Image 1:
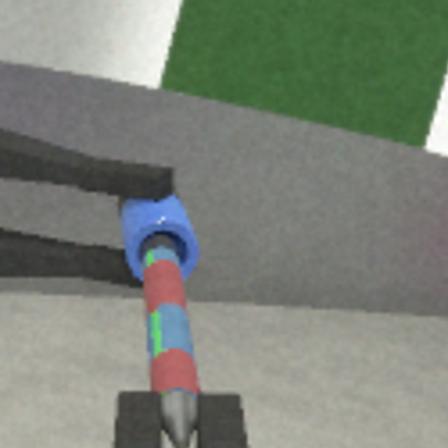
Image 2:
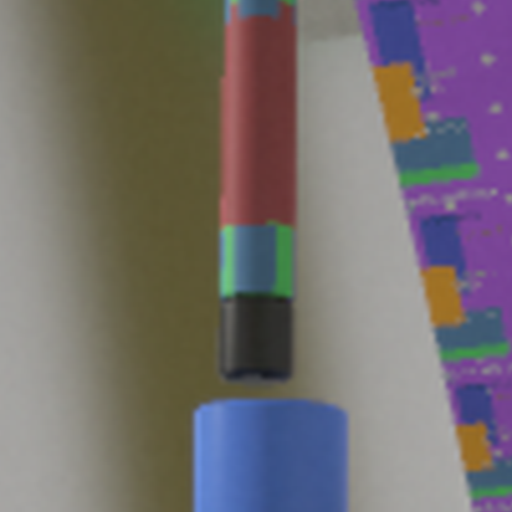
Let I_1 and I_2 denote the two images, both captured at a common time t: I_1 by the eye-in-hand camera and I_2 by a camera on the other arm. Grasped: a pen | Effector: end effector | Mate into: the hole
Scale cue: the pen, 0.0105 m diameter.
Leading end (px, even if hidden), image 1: [159, 251]
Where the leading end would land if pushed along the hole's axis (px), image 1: [157, 246]
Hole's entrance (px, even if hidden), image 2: [271, 411]
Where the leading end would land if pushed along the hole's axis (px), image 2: [255, 409]
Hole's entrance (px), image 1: [163, 253]
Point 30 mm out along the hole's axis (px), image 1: [173, 291]
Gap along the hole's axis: 4 mm
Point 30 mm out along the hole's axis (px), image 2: [273, 205]
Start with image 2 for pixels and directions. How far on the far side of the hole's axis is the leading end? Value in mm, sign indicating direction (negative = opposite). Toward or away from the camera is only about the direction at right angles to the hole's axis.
-2
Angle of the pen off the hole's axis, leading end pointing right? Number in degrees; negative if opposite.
0
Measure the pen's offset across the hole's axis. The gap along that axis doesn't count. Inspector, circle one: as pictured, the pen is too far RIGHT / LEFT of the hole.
Left
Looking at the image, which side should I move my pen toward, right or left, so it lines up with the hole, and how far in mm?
Right, 2 mm
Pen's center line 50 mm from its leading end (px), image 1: [167, 319]
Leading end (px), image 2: [255, 381]
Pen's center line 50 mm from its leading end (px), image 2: [261, 41]
